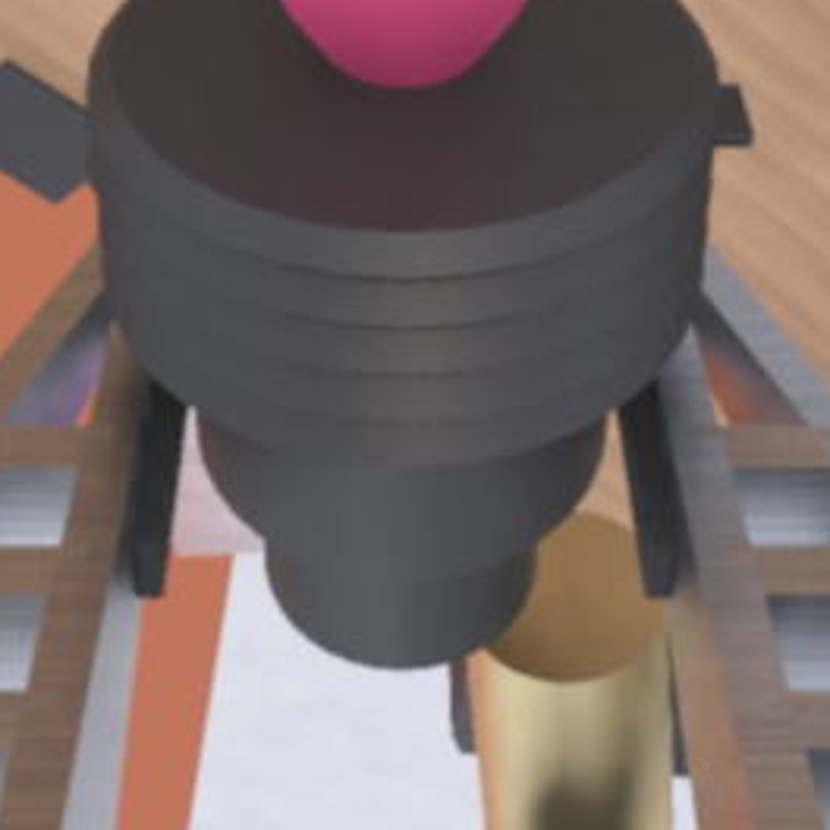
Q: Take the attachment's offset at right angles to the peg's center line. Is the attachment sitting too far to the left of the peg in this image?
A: Yes

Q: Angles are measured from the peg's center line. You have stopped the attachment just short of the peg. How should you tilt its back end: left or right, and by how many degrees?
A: Left, 5°

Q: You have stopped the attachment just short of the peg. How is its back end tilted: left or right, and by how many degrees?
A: Right, 5°

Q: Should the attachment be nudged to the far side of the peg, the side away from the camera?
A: Yes

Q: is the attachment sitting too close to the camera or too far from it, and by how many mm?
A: too close to the camera, 2.2 mm
